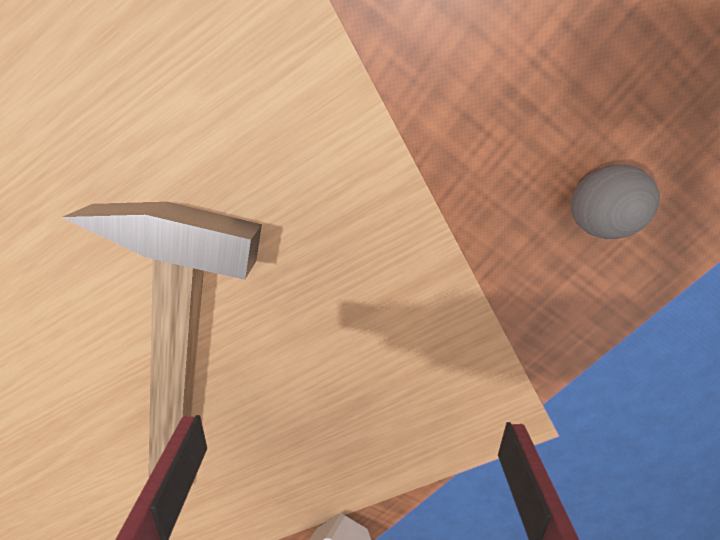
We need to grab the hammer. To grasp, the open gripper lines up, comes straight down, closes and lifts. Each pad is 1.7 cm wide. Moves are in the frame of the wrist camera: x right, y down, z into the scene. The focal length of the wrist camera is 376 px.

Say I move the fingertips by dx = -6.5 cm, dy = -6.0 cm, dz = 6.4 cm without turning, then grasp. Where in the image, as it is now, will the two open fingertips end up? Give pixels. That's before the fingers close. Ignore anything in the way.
[130, 265] and [331, 270]

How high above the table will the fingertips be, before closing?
0.9 cm

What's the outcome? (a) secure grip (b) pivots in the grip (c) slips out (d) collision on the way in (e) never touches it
a
